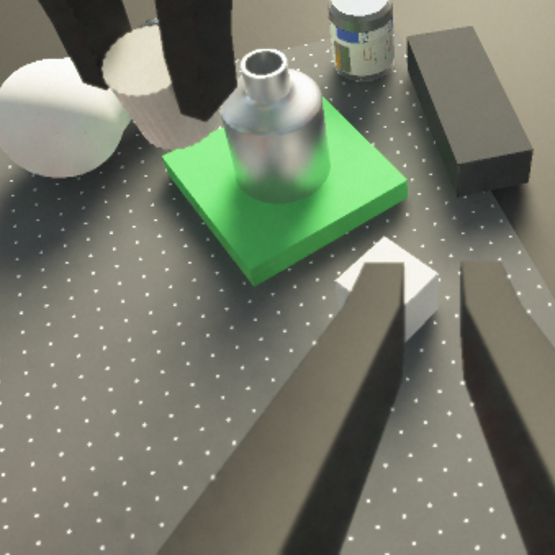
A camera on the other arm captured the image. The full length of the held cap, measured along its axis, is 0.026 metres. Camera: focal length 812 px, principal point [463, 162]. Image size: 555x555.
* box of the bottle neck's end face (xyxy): [240, 48, 287, 78]
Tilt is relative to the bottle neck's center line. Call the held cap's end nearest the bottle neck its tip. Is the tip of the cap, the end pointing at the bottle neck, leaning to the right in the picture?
Yes
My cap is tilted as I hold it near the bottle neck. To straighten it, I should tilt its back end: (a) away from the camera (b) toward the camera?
a
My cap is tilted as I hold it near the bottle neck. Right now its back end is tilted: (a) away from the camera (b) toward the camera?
b
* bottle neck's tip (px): [263, 62]
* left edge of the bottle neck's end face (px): [240, 67]
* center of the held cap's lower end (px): [181, 116]
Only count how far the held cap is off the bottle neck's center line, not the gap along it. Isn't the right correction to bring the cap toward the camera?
No
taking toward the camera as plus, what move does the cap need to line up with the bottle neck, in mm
-32.0 mm
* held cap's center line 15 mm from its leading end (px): [162, 85]
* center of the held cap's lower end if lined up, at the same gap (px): [257, 32]
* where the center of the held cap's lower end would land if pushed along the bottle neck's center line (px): [190, 147]
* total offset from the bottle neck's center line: 42.4 mm
